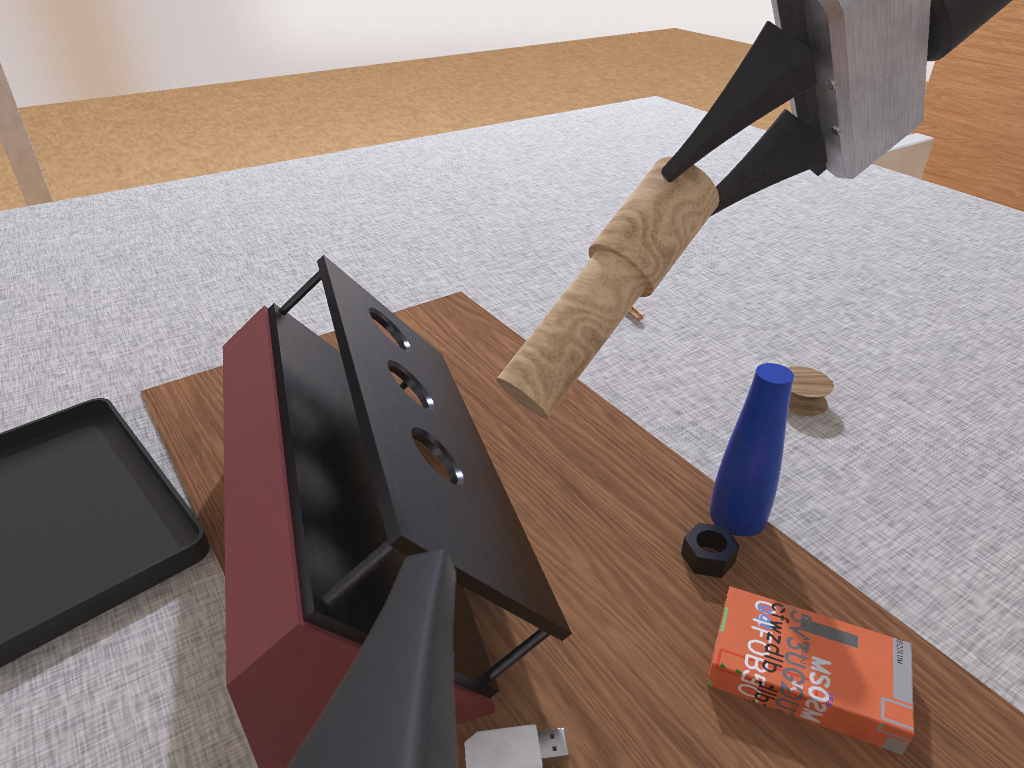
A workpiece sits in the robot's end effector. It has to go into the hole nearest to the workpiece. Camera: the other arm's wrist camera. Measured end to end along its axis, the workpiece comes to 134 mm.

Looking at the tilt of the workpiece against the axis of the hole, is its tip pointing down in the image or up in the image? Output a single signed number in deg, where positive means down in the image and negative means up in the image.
11
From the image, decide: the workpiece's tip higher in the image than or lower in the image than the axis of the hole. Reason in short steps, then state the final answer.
Tip at x=522, y=398, hole at x=438, y=456
Gap along the axis ≈ 48.6 mm
Pushed straight in, it lands at x=444, y=466
Its miss has a component of 12.0 px down in the image
Scale that way ≈ 2.14 px/mm
Offset = 12.0 / 2.14 = 5.6 mm
=> lower
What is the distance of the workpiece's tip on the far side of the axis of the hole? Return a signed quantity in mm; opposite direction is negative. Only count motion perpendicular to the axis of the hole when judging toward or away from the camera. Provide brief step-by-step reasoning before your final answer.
Tip at x=522, y=398, hole at x=438, y=456
Gap along the axis ≈ 48.6 mm
Pushed straight in, it lands at x=444, y=466
Its miss has a component of 1.7 px closer to the camera
Scale that way ≈ 0.65 px/mm
Offset = 1.7 / 0.65 = 2.6 mm
=> -2.6
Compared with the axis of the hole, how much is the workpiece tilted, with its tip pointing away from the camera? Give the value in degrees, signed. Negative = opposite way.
-20
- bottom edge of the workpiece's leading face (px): x=547, y=418
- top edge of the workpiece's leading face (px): x=496, y=378
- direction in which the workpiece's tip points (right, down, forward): [-0.60, 0.78, -0.18]
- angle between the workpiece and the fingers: 24 degrees
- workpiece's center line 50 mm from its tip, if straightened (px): x=605, y=325
